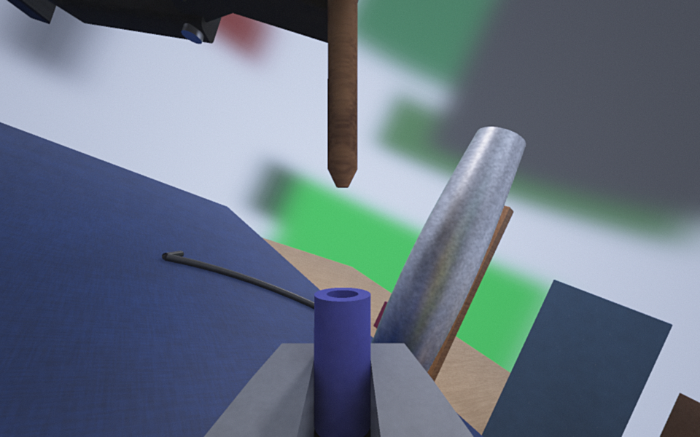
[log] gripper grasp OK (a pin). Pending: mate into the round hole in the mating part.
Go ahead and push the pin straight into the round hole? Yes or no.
Yes. It's lined up and straight, so push it straight in.
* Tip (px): (342, 187)
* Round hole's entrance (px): (342, 293)
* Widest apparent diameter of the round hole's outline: 32 px
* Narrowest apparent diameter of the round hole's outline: 8 px
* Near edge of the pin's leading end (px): (342, 186)
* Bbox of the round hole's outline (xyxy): [326, 290, 358, 297]
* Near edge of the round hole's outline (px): (342, 297)
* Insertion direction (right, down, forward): [0.00, 1.00, -0.02]
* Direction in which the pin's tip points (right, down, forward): [0.00, 1.00, -0.02]
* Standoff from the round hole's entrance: 18 mm
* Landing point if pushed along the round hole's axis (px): (342, 293)
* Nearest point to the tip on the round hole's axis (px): (342, 187)
